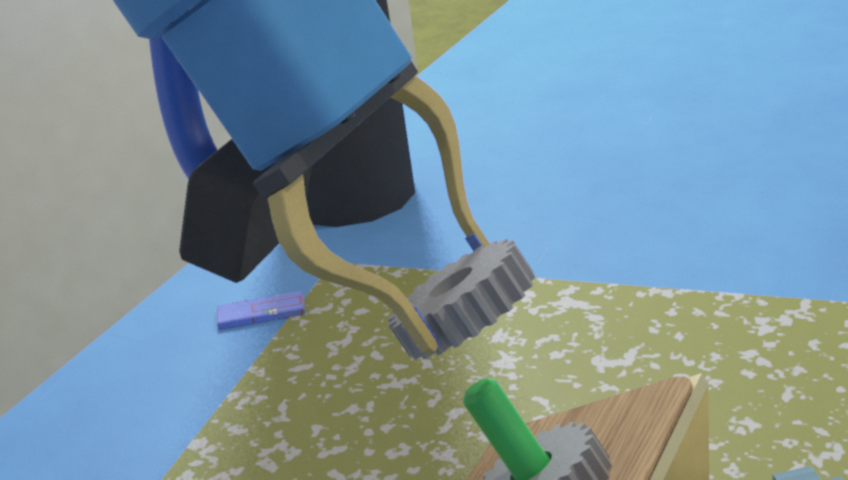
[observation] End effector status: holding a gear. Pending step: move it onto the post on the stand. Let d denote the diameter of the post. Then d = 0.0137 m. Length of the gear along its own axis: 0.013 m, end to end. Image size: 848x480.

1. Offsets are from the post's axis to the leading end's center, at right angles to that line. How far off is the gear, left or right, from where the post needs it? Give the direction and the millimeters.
12.2 mm right
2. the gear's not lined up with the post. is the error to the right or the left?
to the right
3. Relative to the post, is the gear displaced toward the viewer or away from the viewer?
Toward the viewer
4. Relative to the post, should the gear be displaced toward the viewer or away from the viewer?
Away from the viewer
